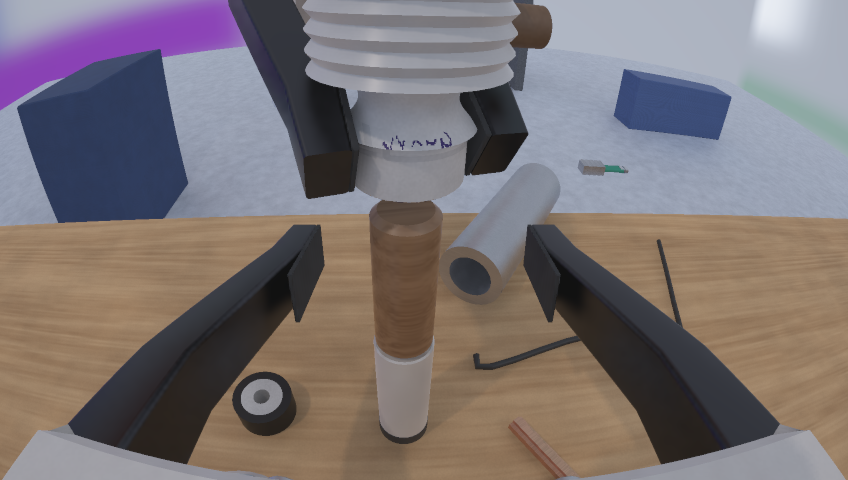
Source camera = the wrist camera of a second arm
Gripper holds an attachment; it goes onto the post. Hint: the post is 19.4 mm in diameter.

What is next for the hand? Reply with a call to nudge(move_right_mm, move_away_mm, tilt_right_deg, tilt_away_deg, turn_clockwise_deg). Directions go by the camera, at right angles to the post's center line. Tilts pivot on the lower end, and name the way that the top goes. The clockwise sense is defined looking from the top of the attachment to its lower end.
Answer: nudge(0.0, 0.0, 0, 0, 0)
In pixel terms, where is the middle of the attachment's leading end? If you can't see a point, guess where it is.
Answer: [406, 173]
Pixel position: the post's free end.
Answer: [406, 208]
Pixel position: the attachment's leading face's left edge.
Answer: [350, 172]
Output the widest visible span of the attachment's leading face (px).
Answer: 113 px
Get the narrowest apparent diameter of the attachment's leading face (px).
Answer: 54 px
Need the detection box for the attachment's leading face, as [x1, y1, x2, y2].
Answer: [350, 149, 463, 203]
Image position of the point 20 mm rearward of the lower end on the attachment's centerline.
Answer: [408, 95]
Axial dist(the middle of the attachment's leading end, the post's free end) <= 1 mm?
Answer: No
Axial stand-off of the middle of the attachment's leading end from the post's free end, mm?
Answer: 10.3 mm
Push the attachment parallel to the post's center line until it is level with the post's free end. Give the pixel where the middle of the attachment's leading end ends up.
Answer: [406, 208]
